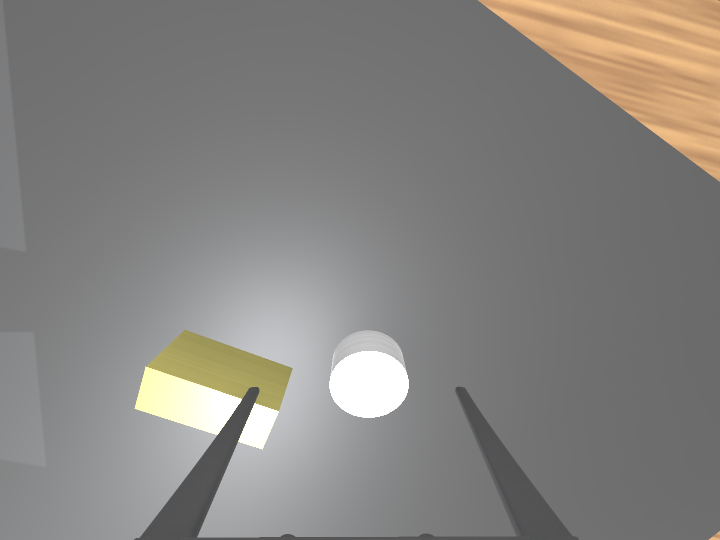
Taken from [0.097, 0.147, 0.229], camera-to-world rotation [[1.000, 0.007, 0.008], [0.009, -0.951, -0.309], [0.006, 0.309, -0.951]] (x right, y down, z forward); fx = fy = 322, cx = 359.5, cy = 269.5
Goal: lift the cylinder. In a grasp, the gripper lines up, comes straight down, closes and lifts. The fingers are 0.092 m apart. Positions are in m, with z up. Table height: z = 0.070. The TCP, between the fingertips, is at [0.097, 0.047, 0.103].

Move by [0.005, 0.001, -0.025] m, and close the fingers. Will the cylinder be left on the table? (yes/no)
no
